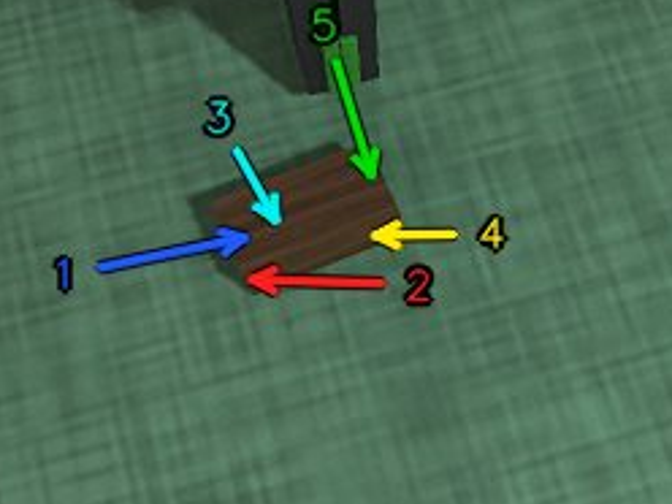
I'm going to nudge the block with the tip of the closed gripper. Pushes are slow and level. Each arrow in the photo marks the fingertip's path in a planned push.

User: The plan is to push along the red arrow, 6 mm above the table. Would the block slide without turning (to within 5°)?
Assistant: No
